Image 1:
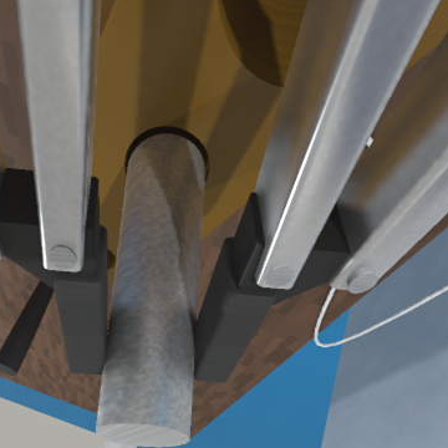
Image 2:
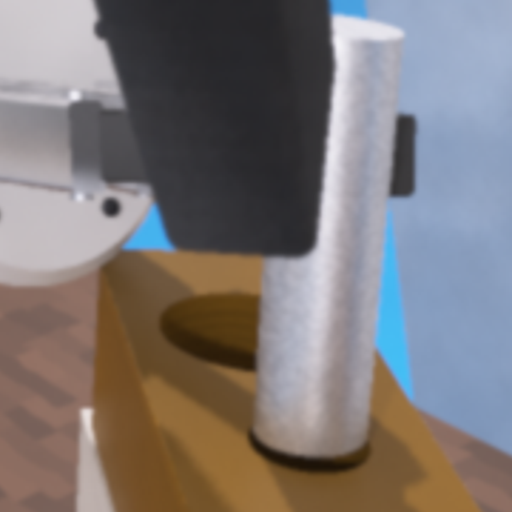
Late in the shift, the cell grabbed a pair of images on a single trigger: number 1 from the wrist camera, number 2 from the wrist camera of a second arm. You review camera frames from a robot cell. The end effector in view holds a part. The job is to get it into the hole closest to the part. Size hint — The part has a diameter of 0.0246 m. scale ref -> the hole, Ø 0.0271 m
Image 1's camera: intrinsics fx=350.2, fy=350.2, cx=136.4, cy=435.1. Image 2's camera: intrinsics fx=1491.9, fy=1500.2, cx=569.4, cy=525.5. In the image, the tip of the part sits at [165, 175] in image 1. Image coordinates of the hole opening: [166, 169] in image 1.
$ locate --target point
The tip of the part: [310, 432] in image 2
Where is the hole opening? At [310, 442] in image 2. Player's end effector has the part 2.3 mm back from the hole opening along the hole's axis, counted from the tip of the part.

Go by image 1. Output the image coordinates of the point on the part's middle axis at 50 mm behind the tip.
[153, 314]

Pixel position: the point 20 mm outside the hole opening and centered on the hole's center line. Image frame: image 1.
[160, 225]

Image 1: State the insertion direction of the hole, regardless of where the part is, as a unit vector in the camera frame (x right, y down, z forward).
[0.11, -0.98, 0.15]

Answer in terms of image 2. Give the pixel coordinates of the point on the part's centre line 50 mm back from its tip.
[327, 208]

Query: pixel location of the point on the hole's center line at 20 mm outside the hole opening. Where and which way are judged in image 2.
[320, 360]

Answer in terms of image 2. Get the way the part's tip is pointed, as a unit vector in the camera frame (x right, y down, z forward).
[-0.14, 0.89, 0.44]

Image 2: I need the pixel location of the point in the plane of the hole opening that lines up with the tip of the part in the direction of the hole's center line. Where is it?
[309, 442]

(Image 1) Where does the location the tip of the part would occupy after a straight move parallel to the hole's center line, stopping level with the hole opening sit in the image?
[166, 168]

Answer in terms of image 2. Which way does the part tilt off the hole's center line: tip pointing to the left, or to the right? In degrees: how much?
Right, 3 degrees

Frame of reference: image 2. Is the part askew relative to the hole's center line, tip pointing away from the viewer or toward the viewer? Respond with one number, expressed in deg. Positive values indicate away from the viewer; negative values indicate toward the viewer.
-4

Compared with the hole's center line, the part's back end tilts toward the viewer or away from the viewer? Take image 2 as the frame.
Away

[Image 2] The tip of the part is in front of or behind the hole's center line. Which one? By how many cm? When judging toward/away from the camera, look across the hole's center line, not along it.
Behind, 0.02 cm

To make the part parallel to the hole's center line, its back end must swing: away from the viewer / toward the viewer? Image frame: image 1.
Away
